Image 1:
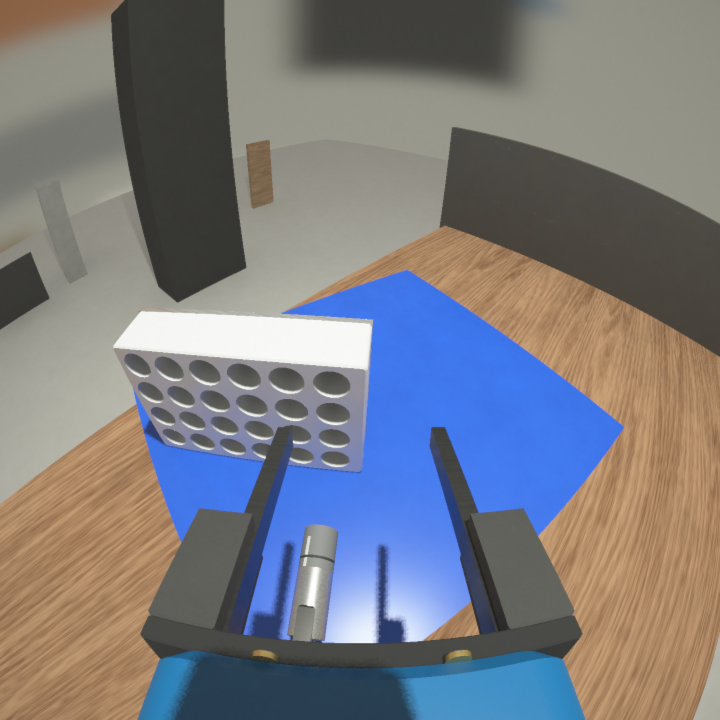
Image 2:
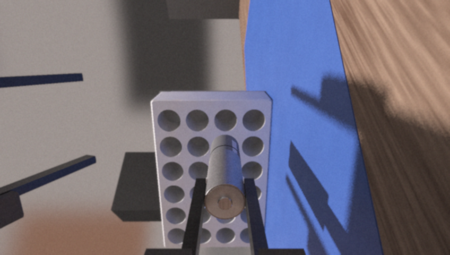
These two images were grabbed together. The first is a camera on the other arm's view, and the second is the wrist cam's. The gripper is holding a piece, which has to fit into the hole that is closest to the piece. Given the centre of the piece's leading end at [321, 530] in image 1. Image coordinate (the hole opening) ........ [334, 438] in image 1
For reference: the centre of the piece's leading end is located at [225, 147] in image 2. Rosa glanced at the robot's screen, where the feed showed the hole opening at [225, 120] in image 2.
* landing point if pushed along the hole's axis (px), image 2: [223, 119]
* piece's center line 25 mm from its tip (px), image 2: [225, 162]

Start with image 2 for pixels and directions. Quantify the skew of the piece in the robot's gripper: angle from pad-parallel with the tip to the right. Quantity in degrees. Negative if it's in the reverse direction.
0
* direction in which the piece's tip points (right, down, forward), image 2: [0.00, -0.32, 0.95]
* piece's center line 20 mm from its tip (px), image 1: [317, 559]
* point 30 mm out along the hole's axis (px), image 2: [226, 130]
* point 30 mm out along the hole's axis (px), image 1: [328, 473]
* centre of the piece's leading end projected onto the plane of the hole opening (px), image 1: [335, 437]
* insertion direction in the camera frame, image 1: [0.08, -0.67, 0.74]

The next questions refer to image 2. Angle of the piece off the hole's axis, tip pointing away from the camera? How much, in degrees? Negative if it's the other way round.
0

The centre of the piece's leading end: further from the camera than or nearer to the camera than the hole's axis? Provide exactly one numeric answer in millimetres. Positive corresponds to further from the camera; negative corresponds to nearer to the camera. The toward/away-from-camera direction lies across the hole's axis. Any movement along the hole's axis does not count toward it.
-1.5
